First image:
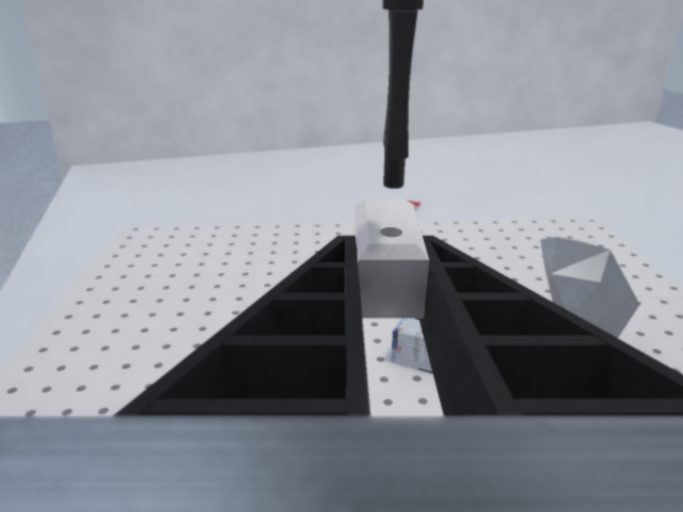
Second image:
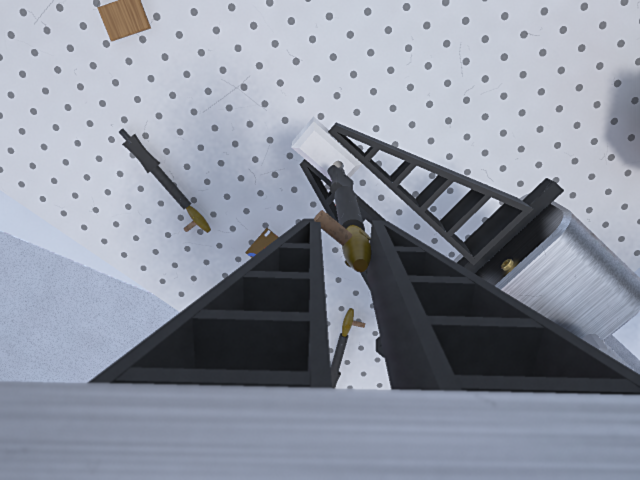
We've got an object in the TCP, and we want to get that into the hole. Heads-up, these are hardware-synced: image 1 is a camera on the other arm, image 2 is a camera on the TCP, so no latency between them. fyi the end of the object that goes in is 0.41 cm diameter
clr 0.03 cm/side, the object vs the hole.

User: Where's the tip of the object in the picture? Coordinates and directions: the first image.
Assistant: (393,185)
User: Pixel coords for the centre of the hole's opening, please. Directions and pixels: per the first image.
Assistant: (391,232)
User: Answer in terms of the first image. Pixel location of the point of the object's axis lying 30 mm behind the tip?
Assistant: (402,15)
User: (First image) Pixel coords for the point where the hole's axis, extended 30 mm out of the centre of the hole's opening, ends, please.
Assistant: (398,78)
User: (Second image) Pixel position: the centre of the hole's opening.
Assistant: (338,166)
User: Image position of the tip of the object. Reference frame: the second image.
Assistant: (339,172)
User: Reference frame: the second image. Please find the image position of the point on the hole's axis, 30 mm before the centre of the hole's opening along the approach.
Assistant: (342,186)
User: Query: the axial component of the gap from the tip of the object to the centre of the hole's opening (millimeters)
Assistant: 10 mm
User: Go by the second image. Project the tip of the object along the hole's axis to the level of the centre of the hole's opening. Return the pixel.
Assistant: (338,166)
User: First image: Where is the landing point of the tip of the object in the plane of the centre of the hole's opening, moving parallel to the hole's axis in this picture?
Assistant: (391,232)
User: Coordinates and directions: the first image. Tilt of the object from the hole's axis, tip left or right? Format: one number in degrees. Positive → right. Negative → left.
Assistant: 0
